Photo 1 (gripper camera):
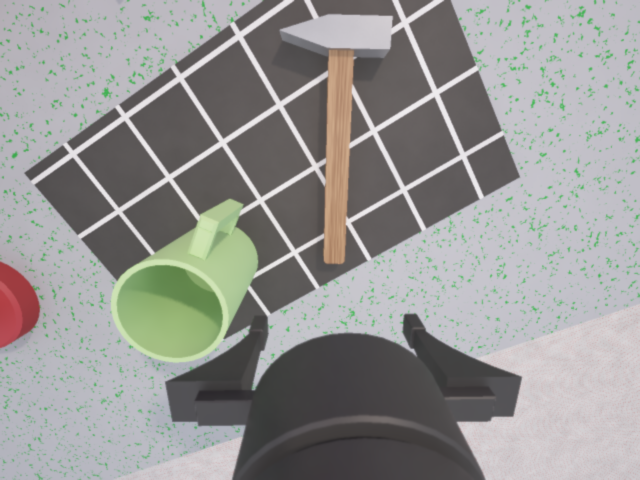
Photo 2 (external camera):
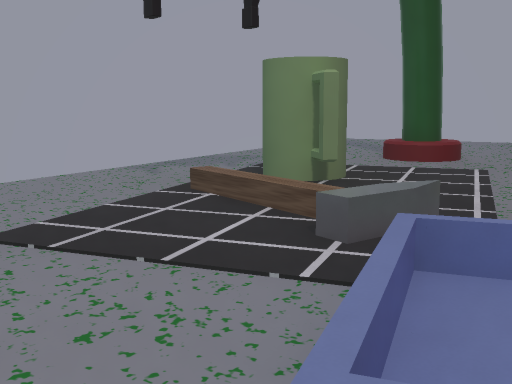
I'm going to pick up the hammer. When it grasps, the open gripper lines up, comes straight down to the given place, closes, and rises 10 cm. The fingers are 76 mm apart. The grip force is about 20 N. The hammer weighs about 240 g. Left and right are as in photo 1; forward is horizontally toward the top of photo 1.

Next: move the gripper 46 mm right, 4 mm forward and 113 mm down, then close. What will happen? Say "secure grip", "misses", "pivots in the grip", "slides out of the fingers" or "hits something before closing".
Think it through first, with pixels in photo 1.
Open fingertips: [337, 252] and [419, 252]
Their height above the table: 8 mm
Way in: a finger hits the hammer at [337, 249].
Answer: hits something before closing
